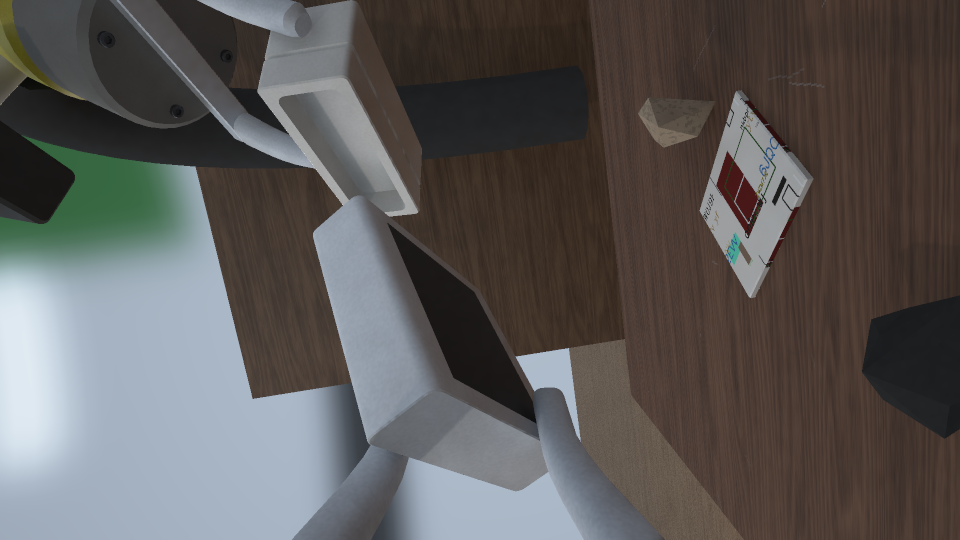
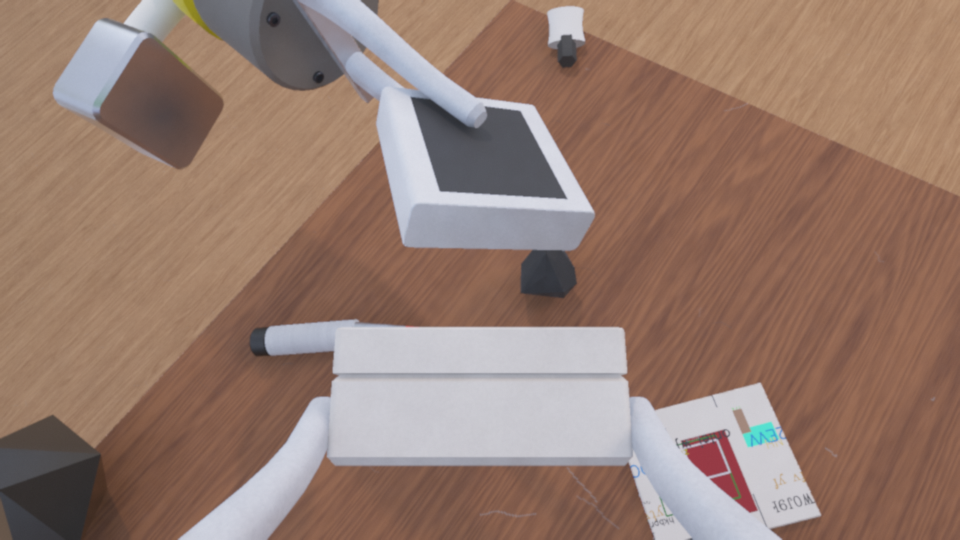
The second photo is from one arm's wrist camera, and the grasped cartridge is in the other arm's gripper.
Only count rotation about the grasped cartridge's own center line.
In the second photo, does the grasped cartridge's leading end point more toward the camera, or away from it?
toward

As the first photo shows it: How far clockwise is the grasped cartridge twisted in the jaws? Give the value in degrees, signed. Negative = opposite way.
-34
